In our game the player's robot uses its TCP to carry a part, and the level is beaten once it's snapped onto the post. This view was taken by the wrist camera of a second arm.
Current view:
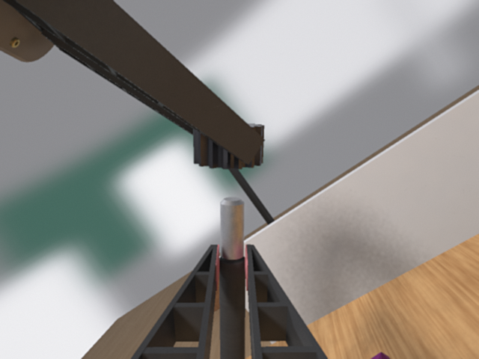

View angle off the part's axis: 79 deg
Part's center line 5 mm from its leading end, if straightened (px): (228, 153)

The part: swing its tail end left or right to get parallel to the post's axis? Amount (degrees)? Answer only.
1 deg left
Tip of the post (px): (232, 198)

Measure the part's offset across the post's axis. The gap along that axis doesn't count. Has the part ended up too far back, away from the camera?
Yes

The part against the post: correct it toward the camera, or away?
toward the camera
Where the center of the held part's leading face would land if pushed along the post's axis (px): (228, 195)
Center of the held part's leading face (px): (228, 162)
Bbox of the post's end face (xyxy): [223, 197, 240, 201]
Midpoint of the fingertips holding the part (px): (242, 148)

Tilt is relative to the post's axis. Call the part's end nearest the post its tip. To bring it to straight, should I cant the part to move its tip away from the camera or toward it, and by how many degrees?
Tip toward the camera, 4°

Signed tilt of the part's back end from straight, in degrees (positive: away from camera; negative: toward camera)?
-4°

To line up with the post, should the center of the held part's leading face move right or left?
Right

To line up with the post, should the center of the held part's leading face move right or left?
Right
